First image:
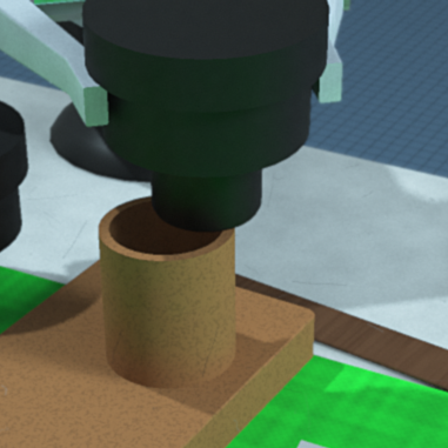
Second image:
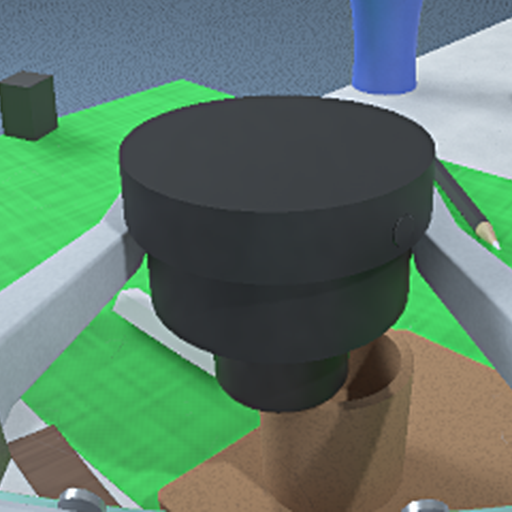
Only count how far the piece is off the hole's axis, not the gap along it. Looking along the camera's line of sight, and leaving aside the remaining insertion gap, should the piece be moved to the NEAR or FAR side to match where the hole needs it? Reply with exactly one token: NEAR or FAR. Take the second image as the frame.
FAR
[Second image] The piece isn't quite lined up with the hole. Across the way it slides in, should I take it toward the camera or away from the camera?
away
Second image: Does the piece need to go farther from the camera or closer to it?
Farther from the camera, by 7 mm.
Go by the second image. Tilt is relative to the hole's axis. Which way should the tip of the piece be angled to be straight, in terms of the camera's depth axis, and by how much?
Away from the camera, 2°
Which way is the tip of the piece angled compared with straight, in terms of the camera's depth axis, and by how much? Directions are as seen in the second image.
Toward the camera, 2°
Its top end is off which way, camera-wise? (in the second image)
Away from the camera.
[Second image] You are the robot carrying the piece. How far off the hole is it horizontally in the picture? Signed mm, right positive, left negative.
-12 mm
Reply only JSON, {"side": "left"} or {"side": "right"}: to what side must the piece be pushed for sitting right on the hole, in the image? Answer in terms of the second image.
{"side": "right"}
